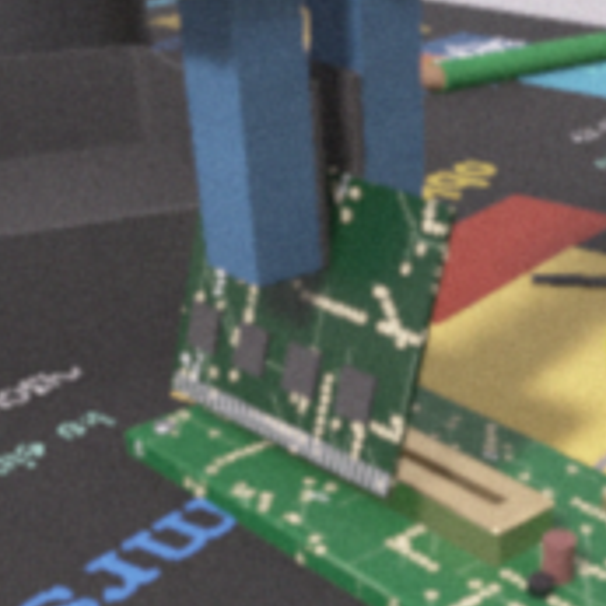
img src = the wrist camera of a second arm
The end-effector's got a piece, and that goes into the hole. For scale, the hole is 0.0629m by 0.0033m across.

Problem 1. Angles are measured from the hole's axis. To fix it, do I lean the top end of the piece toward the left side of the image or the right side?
Left side
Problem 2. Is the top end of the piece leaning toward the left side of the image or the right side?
Right side
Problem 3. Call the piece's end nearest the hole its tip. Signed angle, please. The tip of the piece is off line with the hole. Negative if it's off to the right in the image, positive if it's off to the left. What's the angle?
15°
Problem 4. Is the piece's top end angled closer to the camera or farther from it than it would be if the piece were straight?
It's angled farther from the camera.
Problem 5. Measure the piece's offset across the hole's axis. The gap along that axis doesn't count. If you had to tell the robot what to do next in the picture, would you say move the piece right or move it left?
I'd say move it right.
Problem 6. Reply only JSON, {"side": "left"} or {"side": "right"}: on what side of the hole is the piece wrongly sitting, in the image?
{"side": "left"}
